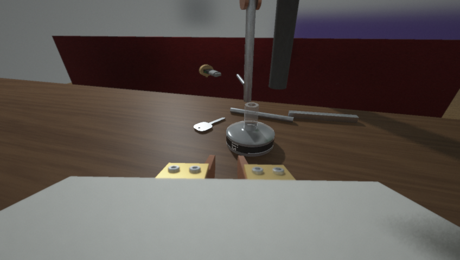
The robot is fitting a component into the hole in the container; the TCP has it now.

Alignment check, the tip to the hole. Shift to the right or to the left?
Right

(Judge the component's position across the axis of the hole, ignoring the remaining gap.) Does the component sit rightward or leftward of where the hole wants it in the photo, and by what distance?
Leftward, 5.5 mm

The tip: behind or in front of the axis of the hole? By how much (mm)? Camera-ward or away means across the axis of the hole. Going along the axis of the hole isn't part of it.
Can't tell exactly from this view: probably between 13.0 mm in front and 1.0 mm behind. A closer look or another angle would help.

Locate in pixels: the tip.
(247, 100)

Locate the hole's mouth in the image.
(251, 104)

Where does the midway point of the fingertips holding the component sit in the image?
(250, 9)

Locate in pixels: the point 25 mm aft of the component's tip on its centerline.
(248, 79)

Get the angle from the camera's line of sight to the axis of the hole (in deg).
69

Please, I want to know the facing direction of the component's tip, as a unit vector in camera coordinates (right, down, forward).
[0.01, 0.85, 0.53]

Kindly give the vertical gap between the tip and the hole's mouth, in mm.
5.6

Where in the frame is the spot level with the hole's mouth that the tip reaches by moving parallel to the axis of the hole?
(247, 105)

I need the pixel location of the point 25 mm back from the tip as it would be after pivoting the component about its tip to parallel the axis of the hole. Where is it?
(248, 78)

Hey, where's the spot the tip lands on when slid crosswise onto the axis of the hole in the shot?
(252, 100)
